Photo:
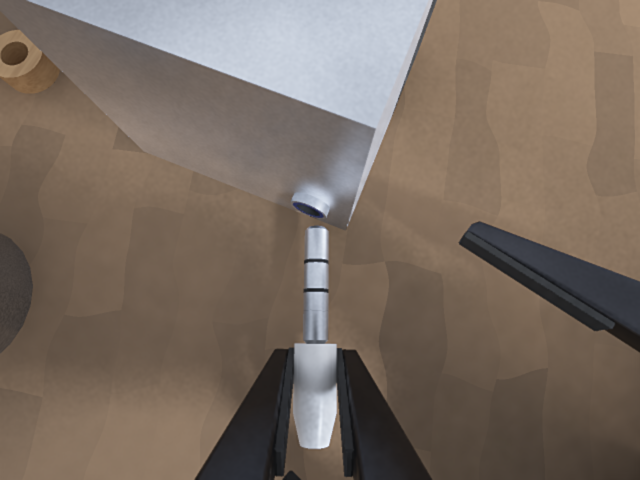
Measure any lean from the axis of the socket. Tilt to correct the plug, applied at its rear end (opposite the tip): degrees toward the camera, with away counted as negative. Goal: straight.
-5°
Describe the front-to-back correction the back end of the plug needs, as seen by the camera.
Leaning away from the camera
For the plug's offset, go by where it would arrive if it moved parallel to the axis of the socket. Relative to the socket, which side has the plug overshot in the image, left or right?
Right
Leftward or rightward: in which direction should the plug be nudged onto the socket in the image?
Leftward
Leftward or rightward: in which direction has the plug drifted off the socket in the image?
Rightward
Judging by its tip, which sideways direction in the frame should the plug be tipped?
Right
